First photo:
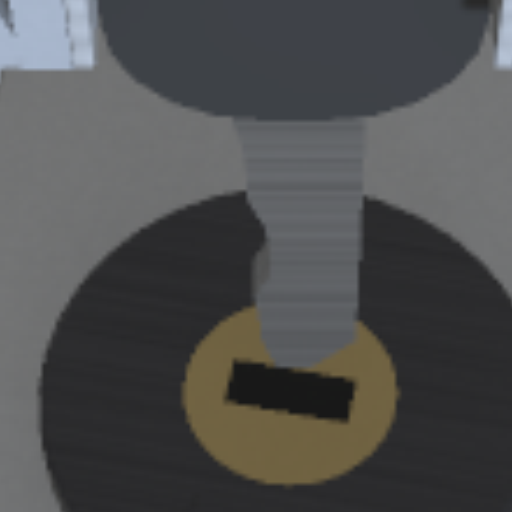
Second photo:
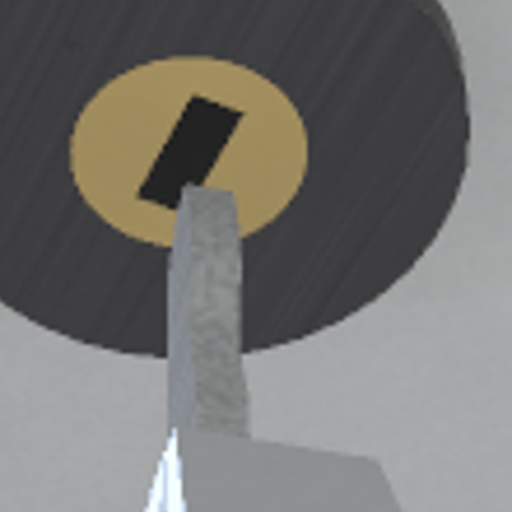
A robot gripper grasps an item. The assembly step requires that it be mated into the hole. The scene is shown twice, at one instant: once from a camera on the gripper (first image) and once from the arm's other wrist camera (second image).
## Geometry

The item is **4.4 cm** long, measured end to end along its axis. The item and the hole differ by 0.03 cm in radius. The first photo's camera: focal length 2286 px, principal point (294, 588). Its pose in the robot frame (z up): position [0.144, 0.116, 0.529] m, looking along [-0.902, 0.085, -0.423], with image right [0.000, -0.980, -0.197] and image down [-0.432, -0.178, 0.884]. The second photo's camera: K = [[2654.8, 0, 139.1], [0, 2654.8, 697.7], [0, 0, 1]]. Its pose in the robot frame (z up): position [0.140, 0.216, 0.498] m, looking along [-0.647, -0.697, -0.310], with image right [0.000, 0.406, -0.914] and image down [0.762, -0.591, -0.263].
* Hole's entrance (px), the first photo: (290, 391)
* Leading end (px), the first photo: (294, 347)
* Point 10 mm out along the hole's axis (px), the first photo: (290, 304)
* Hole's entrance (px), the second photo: (189, 155)
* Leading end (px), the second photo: (204, 203)
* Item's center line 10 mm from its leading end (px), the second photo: (207, 323)
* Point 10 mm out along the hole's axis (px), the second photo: (191, 271)
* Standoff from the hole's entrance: 3.7 mm
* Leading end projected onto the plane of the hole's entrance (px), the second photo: (203, 161)
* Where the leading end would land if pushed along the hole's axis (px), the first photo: (294, 378)
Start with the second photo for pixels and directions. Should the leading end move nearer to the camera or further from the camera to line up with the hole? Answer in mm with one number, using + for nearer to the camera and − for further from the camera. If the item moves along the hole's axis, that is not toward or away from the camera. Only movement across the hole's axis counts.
0.5
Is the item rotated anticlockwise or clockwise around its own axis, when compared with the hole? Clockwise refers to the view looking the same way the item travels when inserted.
Anticlockwise
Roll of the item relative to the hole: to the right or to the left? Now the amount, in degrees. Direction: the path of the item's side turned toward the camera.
11 deg left
